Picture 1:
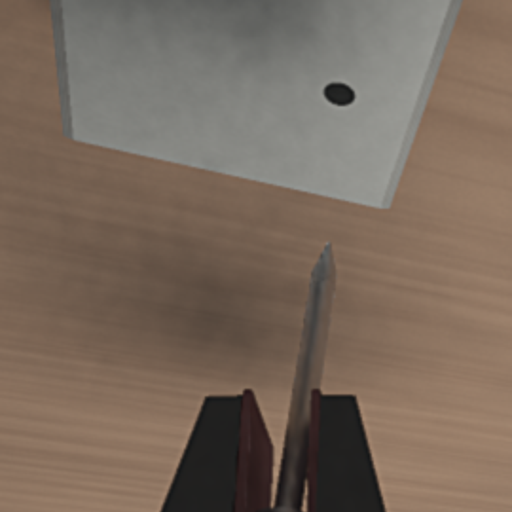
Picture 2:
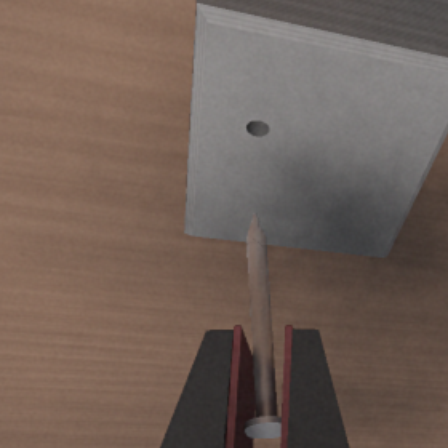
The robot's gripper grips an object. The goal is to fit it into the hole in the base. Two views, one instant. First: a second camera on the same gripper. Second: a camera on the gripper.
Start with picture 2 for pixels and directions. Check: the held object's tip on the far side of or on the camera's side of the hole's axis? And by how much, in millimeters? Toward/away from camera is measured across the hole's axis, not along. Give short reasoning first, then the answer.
Picture 2: leading end at (255, 214), hole at (257, 128)
Picture 1: leading end at (329, 243), hole at (339, 94)
Let g be the gap along the axis, d the offset away from picture 2's camera, and s the offset to the right in picture 2
s ≈ -0.5 mm
In picture 2 it looks 13.6 mm out along the axis: 0.75 g + 0.67 d = 13.6
In picture 1 it looks 17.8 mm out along the axis: 0.72 g - 0.69 d + 0.01 s = 17.8
Solving: g = 21.3 mm, d = -3.6 mm
Answer: camera's side, 3.6 mm
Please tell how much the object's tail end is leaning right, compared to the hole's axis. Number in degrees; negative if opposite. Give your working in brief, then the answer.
Leading end at (255, 214)
30 mm back along its center line: (264, 376)
If it were straight, that would be at (254, 376)
The difference has a component of 10.0 px right
At about 6.69 px/mm, that's 10.0 / 6.69 = 1.5 mm
Its tail end leans asin(1.5 / 30) = 3° that way, so its leading end points left
Answer: 3
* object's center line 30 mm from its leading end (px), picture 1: (296, 455)
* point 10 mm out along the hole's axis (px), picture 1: (333, 153)
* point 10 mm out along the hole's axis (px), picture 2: (257, 173)
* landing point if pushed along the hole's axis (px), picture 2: (255, 114)
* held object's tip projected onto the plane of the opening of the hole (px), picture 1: (341, 113)
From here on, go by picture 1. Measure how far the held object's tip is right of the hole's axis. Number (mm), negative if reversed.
0.5
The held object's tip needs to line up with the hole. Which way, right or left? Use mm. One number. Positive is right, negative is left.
-0.5
